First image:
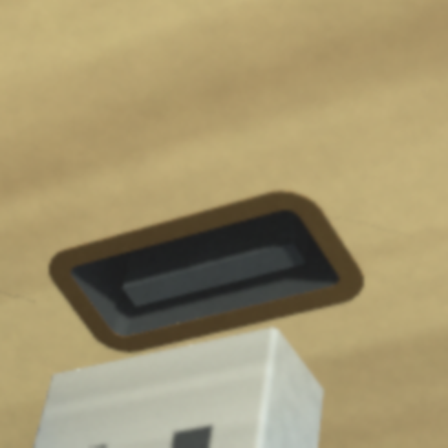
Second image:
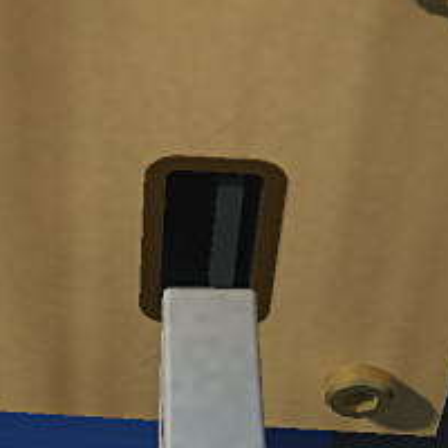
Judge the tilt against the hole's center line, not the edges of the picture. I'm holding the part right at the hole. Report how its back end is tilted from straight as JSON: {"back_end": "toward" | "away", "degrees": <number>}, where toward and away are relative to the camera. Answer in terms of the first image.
{"back_end": "away", "degrees": 3}

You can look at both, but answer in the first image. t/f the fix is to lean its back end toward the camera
true

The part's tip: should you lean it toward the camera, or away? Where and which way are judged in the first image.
away
